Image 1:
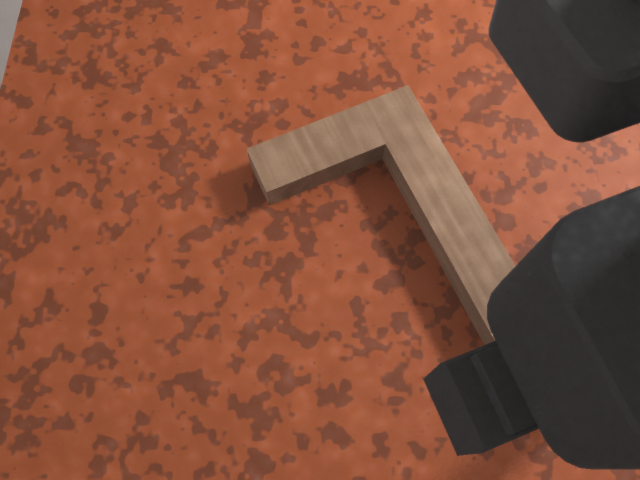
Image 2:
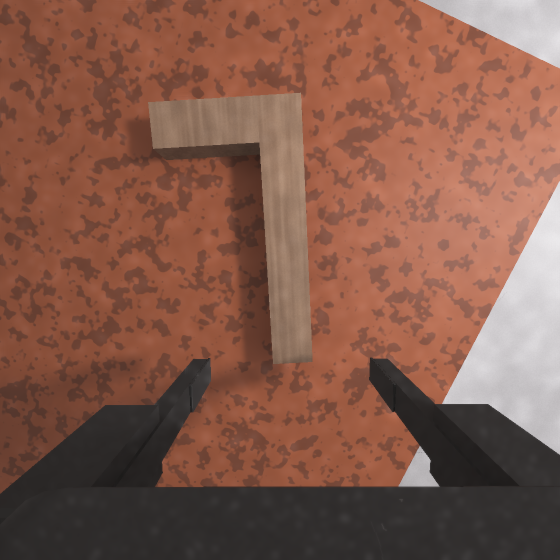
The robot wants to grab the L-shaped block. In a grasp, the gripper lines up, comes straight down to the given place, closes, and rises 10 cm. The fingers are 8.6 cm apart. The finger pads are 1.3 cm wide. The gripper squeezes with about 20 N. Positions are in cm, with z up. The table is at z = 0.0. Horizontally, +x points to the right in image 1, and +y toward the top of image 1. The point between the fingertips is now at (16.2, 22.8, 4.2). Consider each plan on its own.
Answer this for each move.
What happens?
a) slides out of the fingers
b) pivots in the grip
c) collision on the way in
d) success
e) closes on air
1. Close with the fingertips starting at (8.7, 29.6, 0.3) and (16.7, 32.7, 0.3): d
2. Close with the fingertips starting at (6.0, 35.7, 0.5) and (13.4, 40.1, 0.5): c
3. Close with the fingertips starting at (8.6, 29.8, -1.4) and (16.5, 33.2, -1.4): c
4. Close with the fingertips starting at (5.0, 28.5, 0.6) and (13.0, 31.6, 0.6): c
